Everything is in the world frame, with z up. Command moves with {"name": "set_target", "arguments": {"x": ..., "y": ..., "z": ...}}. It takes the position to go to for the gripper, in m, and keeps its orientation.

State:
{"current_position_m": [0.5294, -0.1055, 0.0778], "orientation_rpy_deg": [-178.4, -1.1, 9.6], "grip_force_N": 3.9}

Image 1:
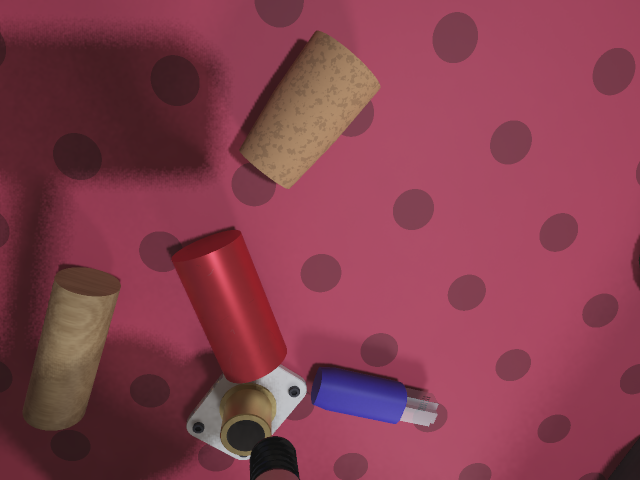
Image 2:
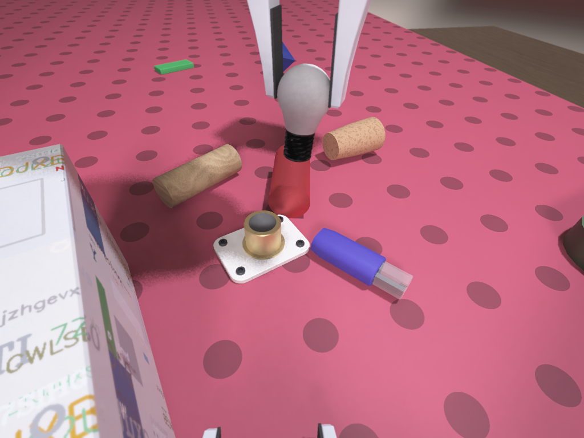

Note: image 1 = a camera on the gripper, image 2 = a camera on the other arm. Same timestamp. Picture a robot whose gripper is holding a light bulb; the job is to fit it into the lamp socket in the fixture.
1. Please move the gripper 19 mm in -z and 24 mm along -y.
{"name": "set_target", "arguments": {"x": 0.5294, "y": -0.1295, "z": 0.0588}}
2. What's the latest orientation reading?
[-178.4, -1.1, 9.6]
